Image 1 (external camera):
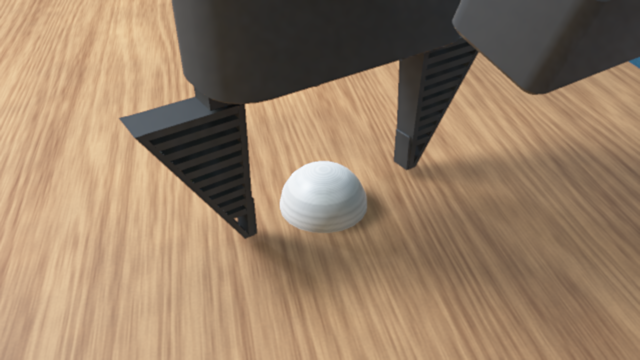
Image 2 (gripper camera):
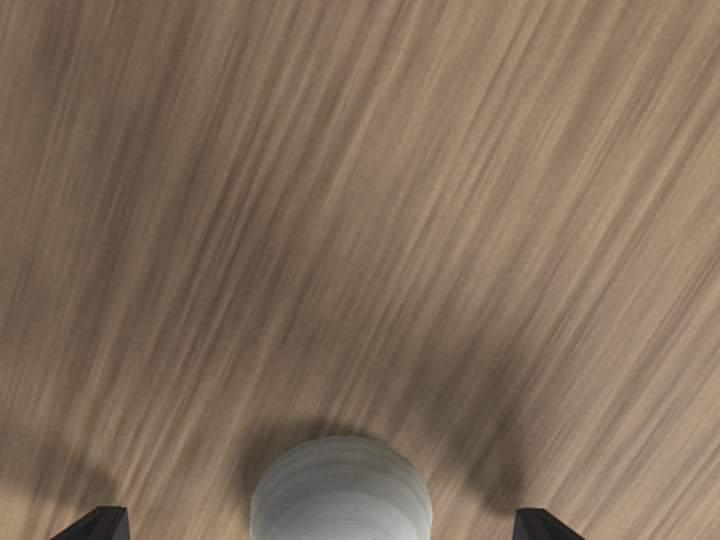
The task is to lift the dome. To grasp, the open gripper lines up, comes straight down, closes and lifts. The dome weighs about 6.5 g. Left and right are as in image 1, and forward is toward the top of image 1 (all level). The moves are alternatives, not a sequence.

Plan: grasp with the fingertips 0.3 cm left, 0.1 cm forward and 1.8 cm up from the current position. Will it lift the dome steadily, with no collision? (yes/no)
no

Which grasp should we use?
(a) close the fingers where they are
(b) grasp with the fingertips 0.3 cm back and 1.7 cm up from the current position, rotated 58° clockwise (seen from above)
(a)

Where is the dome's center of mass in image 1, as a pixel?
[323, 191]

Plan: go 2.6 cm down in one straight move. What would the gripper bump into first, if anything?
The table

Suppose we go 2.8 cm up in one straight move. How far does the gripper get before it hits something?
All the way

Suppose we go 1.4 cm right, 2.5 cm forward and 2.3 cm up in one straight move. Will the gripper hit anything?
No.
